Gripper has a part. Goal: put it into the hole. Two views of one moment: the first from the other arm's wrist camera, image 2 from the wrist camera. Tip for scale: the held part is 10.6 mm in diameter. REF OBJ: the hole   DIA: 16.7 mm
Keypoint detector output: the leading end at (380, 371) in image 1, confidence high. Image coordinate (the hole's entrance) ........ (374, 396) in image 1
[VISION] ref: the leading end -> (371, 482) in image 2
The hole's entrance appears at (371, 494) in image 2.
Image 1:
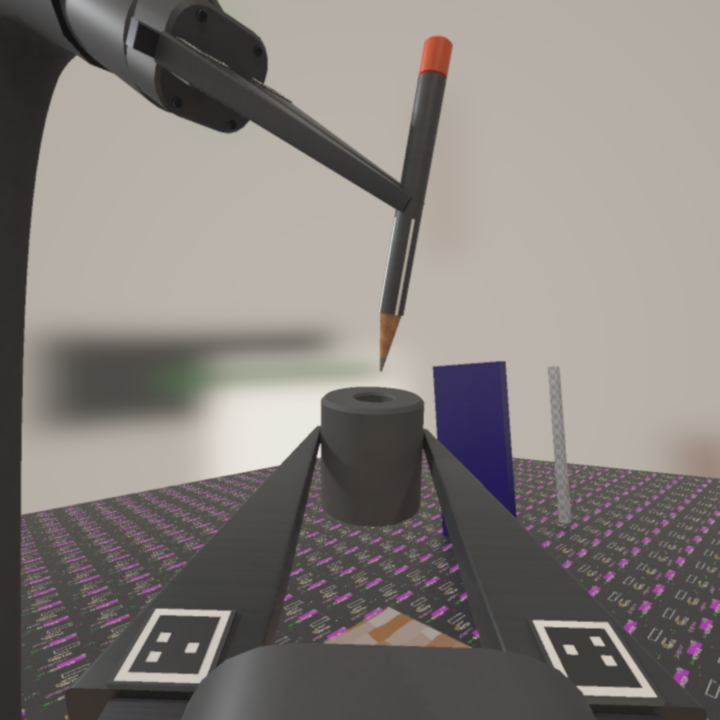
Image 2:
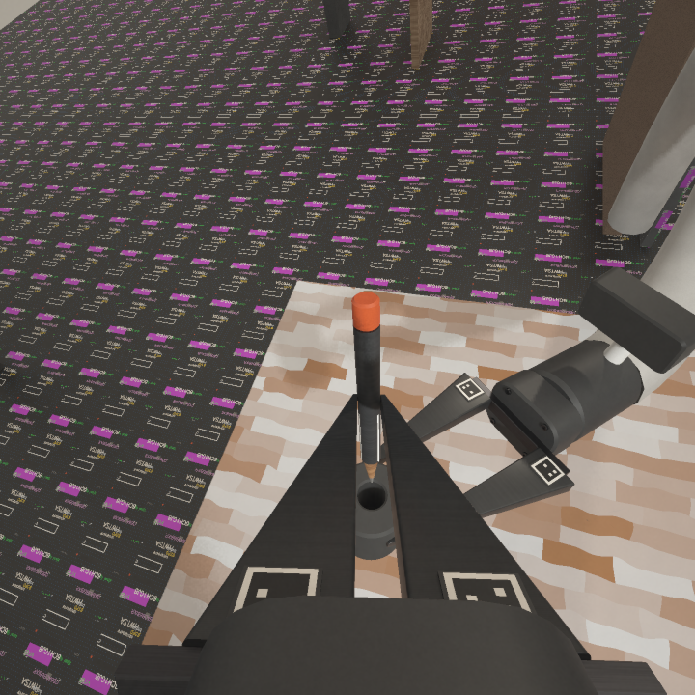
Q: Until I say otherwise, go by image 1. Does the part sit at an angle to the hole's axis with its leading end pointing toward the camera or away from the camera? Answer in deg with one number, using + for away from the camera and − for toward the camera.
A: 3

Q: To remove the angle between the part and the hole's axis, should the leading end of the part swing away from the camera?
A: No

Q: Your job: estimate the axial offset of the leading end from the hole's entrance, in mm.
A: 11.5 mm

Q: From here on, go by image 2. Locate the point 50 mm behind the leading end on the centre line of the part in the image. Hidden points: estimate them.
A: (369, 426)

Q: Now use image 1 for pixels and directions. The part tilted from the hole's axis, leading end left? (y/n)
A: Yes

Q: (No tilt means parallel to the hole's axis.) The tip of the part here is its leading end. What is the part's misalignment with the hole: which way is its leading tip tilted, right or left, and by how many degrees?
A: Left, 8 degrees

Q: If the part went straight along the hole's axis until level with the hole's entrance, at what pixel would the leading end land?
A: (380, 397)

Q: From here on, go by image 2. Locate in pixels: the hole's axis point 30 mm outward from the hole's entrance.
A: (372, 473)

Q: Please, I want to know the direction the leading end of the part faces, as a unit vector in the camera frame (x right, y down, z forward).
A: [0.06, 0.76, 0.65]

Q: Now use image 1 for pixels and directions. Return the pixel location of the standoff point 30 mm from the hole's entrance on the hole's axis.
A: (375, 327)

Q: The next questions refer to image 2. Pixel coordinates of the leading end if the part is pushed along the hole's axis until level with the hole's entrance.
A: (371, 489)

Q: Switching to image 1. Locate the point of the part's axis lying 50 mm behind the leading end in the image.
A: (401, 251)

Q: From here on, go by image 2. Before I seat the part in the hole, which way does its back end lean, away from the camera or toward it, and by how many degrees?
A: Away from the camera, by 9 degrees.
